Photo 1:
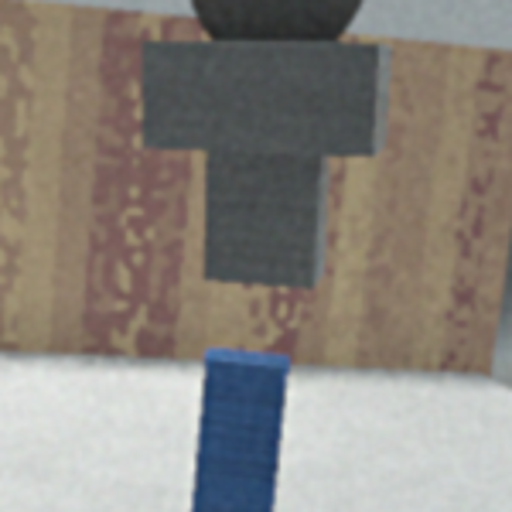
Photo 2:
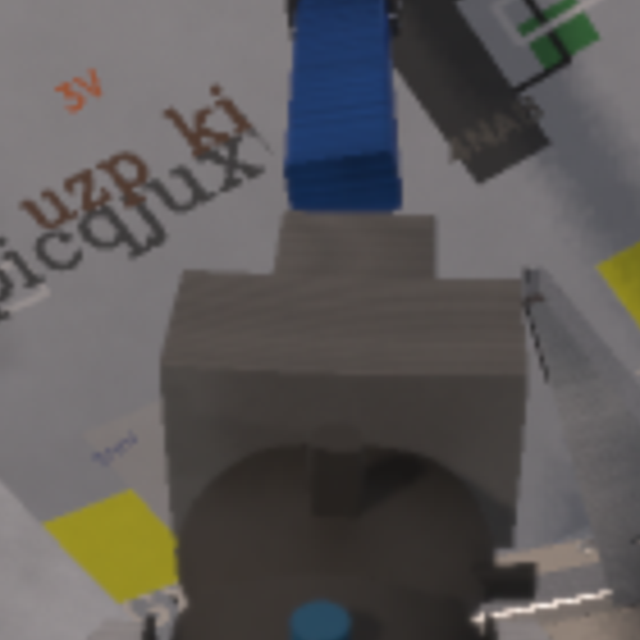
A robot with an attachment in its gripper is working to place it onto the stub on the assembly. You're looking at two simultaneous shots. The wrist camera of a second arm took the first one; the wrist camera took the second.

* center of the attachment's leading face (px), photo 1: (264, 277)
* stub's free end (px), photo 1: (248, 357)
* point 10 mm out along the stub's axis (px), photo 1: (253, 302)
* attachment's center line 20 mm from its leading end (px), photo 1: (268, 162)
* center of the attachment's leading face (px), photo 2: (358, 254)
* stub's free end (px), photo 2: (343, 187)
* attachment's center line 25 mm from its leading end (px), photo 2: (349, 378)
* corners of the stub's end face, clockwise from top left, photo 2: (281, 164), (394, 149), (404, 210), (293, 224)
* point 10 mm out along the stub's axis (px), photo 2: (343, 223)
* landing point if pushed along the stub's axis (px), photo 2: (357, 198)
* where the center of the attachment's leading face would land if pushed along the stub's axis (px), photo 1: (256, 361)

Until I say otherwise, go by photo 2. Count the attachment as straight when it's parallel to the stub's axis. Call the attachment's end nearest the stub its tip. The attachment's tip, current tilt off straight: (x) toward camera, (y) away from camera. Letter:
x

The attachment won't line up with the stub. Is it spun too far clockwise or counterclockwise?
It's spun 9° too far clockwise.

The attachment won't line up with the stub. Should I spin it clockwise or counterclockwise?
Spin it 9° counterclockwise.

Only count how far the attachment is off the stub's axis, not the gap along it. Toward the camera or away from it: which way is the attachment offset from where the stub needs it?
Away

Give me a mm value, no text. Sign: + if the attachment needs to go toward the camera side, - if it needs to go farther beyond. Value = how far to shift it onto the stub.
2
